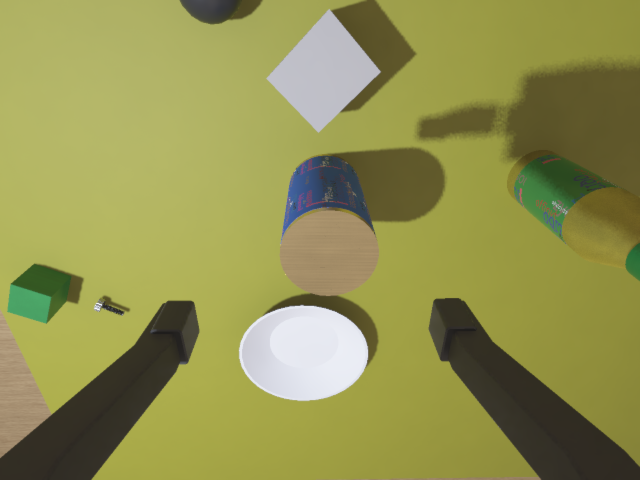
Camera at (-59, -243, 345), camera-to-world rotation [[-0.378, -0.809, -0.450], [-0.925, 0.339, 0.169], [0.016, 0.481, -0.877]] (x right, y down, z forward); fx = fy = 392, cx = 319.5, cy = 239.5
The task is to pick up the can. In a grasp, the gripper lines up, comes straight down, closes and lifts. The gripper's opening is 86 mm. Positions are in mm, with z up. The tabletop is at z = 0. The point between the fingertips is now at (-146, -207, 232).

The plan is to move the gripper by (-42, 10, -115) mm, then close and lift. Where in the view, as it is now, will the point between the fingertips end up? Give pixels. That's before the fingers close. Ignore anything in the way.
(323, 254)

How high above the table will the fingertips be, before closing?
116 mm

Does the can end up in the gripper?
Yes

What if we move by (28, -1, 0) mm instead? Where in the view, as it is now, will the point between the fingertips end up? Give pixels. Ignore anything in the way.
(284, 255)

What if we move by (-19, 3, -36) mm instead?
(323, 297)

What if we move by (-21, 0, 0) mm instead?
(334, 353)

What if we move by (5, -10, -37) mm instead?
(330, 244)
